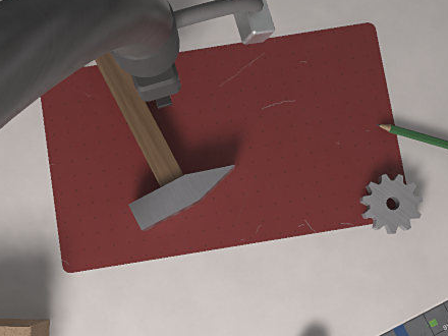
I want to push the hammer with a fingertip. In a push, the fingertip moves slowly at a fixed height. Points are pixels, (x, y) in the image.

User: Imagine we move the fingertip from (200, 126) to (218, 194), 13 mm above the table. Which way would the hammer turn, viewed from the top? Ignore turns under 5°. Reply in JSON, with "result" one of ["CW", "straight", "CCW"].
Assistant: {"result": "CW"}
